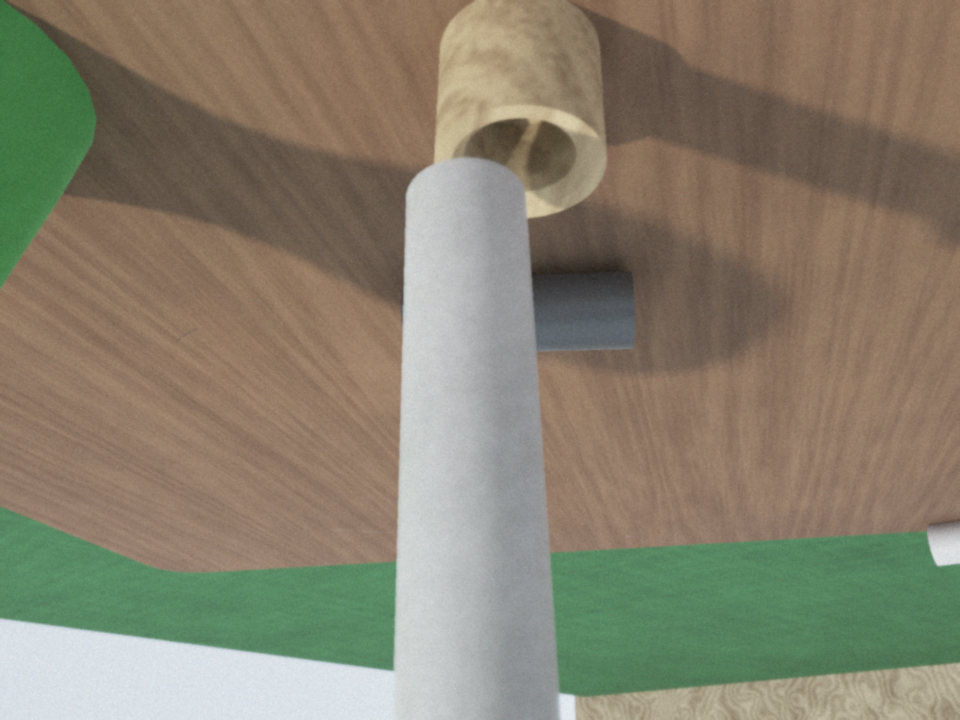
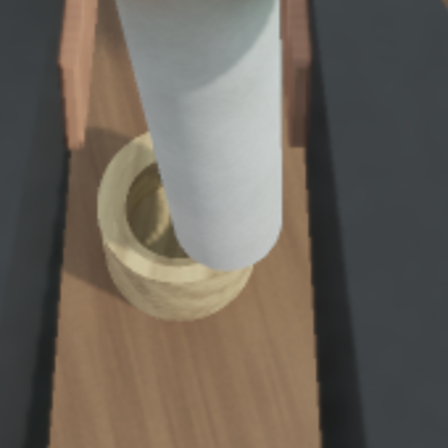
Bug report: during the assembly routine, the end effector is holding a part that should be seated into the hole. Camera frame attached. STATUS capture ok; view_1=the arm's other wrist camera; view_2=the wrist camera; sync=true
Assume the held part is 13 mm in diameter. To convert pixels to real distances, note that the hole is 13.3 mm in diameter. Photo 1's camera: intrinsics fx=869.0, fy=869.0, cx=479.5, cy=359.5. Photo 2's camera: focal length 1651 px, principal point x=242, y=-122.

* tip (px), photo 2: x=227, y=215
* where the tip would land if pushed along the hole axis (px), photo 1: x=467, y=140
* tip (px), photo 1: x=466, y=200
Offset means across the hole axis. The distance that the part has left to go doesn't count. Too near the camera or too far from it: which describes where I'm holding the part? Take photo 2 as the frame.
Too near the camera.
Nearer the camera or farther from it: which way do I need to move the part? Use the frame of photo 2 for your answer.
Farther from it.
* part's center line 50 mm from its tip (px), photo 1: x=476, y=680
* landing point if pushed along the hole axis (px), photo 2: x=226, y=237
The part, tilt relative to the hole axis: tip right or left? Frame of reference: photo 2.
right
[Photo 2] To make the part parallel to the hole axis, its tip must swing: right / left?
left
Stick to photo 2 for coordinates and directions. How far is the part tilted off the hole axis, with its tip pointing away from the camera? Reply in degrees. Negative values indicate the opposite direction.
4
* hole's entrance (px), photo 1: x=520, y=166
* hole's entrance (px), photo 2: x=178, y=202
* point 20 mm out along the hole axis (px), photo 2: x=174, y=146
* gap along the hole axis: 8.4 mm
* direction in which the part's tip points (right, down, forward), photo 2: [0.02, 0.43, 0.90]
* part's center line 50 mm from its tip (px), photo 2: x=209, y=80
